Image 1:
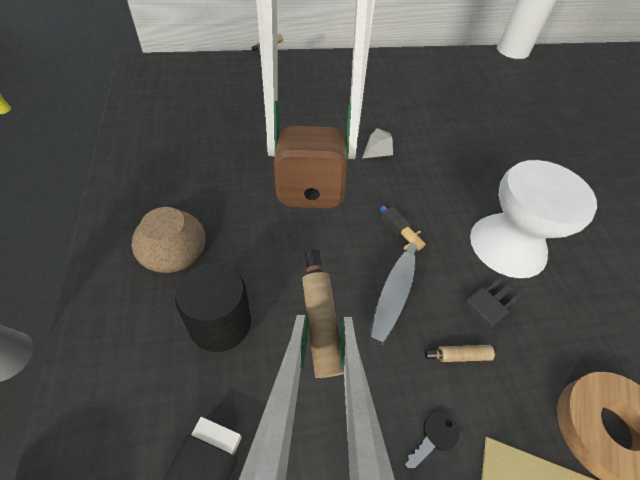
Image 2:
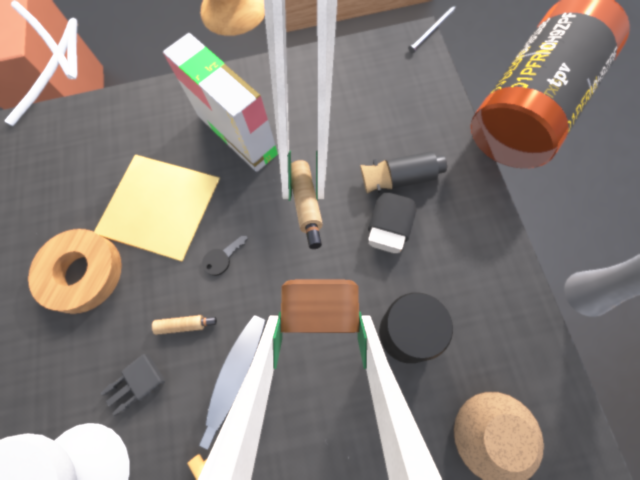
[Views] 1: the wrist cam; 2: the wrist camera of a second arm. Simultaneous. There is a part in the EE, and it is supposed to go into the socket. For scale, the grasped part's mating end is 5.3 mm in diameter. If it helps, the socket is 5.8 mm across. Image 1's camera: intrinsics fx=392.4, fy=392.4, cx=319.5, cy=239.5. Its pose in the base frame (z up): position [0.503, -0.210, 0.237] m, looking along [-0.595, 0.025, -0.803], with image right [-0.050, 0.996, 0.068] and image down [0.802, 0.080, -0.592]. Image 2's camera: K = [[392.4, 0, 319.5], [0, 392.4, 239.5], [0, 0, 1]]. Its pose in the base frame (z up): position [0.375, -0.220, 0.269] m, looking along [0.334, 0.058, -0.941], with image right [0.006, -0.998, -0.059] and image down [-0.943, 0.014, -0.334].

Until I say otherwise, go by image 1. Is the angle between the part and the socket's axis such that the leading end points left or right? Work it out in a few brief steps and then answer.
Leading end at [312, 252]
30 mm back along its center line: [324, 337]
If it were straight, that would be at [306, 328]
The difference has a component of 19.5 px right
At about 3.22 px/mm, that's 19.5 / 3.22 = 6.1 mm
Its tail end leans asin(6.1 / 30) = 12° that way, so its leading end points left
Final answer: Left

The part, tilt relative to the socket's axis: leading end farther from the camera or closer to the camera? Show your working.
If it were straight, the part would be seen about 50° from end-on
It's seen about 68° from end-on
Its tail end leans 68 - 50 = 18° farther from the camera, so its leading end points closer to the camera
Final answer: Closer

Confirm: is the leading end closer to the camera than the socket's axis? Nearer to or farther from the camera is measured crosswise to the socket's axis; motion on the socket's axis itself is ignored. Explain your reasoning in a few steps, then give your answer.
Image 1: leading end at [312, 252], socket at [311, 194]
Image 2: leading end at [315, 246], socket at [317, 286]
Let g be the gap along the axis, d the offset away from image 1's camera, and s the offset to the right in image 1
s ≈ 1.7 mm
In image 1 it looks 20.1 mm out along the axis: 0.66 g + 0.75 d - 0.01 s = 20.1
In image 2 it looks 15.6 mm out along the axis: 0.99 g - 0.13 d - 0.01 s = 15.6
Solving: g = 17.3 mm, d = 11.6 mm
Final answer: No

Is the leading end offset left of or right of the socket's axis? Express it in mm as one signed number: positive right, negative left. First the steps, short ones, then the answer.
Leading end at [312, 252], socket at [311, 194]
Gap along the axis ≈ 17.2 mm
Pushed straight in, it lands at [314, 217]
Its miss has a component of 4.7 px right
Scale that way ≈ 2.7 px/mm
Offset = 4.7 / 2.7 = 1.7 mm
Final answer: 1.7
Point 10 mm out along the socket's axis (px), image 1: [310, 213]
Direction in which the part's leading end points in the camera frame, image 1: [-0.14, -0.90, 0.41]
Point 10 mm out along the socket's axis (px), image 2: [318, 258]
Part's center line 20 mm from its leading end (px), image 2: [306, 205]
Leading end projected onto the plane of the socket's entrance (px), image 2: [315, 289]

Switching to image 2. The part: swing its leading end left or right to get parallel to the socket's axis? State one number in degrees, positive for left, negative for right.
11
